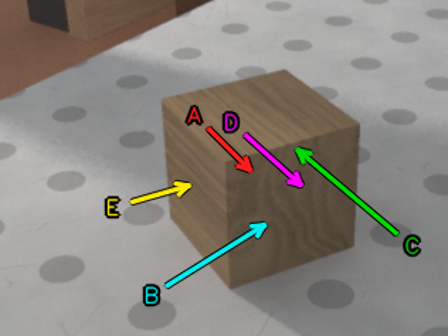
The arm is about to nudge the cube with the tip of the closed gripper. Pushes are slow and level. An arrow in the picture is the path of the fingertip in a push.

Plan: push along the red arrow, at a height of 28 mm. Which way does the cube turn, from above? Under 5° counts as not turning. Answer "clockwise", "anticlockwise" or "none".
none
